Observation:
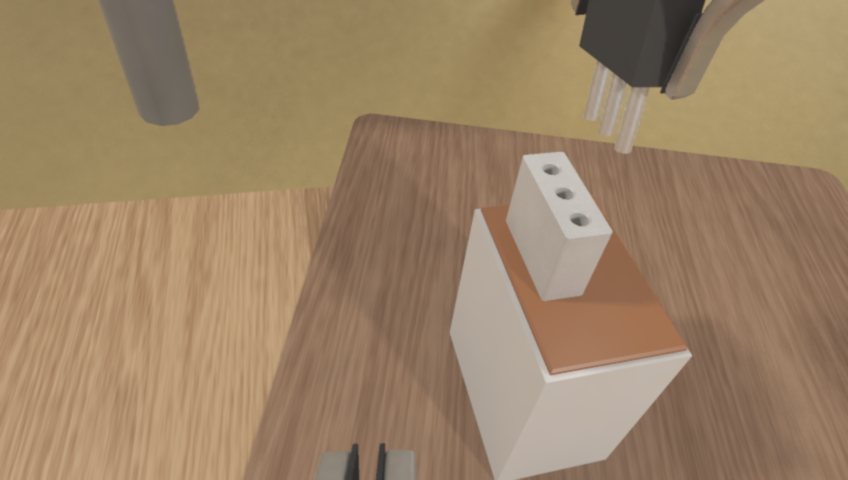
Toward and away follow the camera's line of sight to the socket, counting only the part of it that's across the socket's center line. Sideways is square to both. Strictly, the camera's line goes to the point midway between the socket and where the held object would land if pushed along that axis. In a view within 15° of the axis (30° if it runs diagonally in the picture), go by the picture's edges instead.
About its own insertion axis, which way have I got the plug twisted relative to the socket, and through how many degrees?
Clockwise, through 6 degrees.
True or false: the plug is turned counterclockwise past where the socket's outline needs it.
False
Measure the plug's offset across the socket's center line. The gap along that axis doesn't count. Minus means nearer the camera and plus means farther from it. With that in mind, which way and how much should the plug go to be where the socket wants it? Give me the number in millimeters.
-9 mm
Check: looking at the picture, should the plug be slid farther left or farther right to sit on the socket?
Farther left
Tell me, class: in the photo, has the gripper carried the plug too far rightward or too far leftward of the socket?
It has carried it too far rightward.
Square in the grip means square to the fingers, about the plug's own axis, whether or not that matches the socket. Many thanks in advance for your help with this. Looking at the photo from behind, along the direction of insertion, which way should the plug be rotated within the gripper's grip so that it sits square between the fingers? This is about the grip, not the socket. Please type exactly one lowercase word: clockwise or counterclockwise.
counterclockwise
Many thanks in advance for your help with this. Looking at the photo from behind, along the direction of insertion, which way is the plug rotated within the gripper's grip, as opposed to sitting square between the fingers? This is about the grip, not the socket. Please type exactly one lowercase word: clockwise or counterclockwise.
clockwise
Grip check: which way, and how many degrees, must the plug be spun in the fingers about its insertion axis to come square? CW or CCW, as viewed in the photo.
CCW 15°
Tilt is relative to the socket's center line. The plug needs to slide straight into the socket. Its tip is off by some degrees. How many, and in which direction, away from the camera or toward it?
12 degrees, toward the camera.
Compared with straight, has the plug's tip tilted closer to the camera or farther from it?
Closer to the camera.
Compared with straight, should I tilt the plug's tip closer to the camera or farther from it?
Farther from the camera.
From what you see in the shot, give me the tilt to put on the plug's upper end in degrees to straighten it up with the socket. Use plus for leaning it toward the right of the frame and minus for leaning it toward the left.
6°
